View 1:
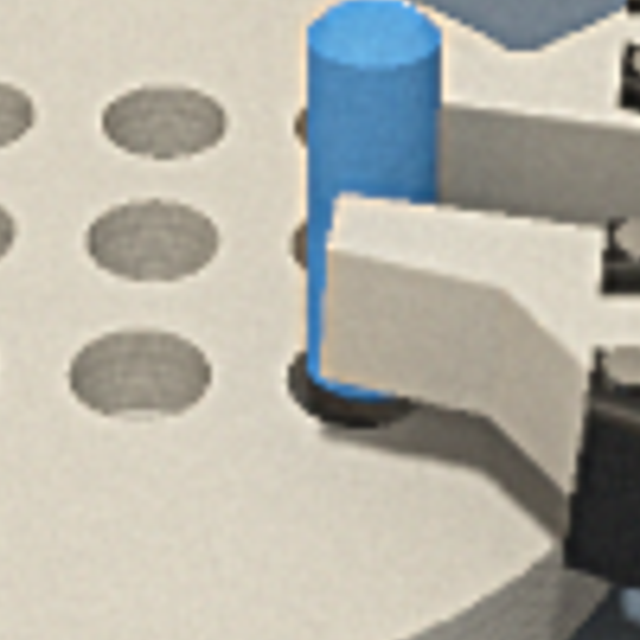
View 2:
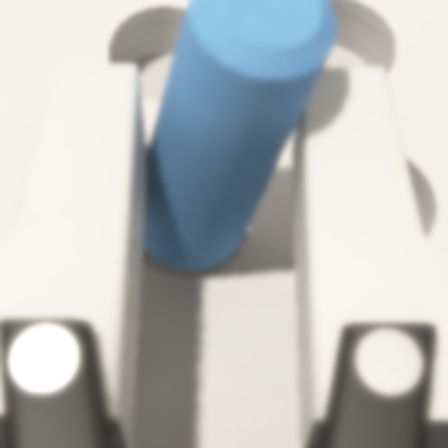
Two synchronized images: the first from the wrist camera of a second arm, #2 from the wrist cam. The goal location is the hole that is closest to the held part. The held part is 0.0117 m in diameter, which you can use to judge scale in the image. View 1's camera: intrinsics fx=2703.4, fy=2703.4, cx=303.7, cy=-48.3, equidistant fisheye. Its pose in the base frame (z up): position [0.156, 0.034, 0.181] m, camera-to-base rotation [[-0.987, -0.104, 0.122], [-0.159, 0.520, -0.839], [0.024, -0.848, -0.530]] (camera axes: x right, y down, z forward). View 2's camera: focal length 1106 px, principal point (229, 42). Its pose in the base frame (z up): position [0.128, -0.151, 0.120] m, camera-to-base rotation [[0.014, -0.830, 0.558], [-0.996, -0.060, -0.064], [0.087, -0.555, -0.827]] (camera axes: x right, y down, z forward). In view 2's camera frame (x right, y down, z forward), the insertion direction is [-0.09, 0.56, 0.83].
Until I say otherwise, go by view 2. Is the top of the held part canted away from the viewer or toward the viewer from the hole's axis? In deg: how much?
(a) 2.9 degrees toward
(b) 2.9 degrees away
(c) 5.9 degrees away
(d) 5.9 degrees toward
b
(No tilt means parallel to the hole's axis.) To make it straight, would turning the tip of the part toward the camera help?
No
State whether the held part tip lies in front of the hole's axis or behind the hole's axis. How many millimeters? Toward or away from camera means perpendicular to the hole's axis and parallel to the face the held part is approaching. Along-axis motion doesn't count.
In front, 1.1 mm
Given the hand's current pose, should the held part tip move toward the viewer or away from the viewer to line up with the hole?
Away
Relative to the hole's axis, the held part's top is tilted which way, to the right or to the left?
Right
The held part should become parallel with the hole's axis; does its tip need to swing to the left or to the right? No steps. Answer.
Right
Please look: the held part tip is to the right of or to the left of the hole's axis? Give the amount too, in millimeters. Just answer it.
Right, 0.2 mm
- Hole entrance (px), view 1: (357, 380)
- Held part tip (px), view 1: (369, 376)
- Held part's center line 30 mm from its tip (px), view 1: (373, 92)
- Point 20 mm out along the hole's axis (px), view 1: (365, 210)
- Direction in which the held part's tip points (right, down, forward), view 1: [0.00, 0.90, 0.43]
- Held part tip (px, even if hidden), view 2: (186, 223)
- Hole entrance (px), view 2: (185, 216)
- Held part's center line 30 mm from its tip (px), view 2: (248, 56)
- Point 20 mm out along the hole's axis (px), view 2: (197, 120)
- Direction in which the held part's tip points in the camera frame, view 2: [-0.20, 0.58, 0.79]
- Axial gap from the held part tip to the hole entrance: 0.6 mm
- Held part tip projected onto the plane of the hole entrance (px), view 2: (186, 226)
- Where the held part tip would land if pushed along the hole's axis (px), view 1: (369, 381)
